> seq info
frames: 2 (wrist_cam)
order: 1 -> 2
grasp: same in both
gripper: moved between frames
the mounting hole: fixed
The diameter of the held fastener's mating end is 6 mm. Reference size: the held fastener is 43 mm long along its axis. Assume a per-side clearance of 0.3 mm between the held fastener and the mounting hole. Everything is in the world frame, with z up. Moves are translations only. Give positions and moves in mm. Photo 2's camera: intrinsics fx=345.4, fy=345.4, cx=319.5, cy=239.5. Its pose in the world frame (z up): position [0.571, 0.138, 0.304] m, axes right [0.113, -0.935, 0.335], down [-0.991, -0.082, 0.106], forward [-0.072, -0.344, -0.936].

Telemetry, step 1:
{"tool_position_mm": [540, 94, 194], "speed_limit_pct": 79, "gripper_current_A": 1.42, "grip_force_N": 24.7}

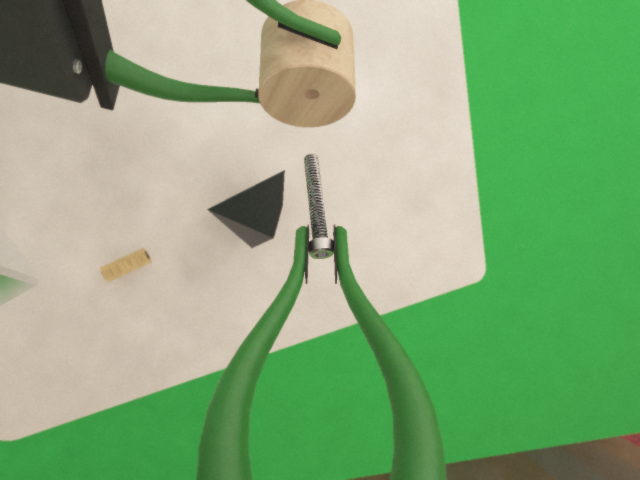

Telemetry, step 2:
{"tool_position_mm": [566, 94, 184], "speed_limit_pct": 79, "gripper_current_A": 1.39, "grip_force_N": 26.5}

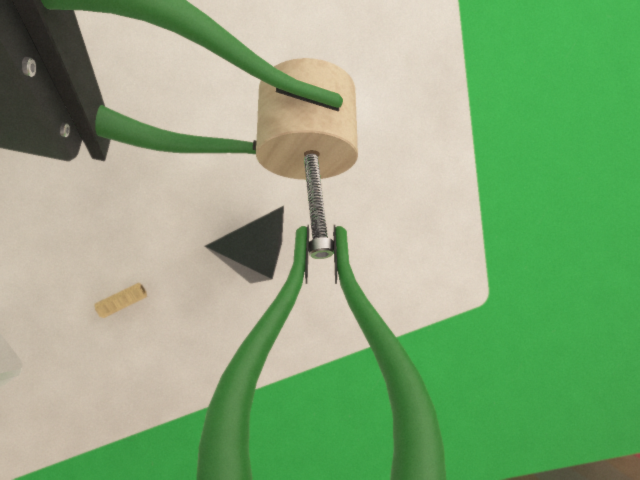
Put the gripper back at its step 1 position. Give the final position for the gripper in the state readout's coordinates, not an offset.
[540, 94, 194]

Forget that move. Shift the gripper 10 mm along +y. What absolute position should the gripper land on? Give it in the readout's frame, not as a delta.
[566, 104, 184]
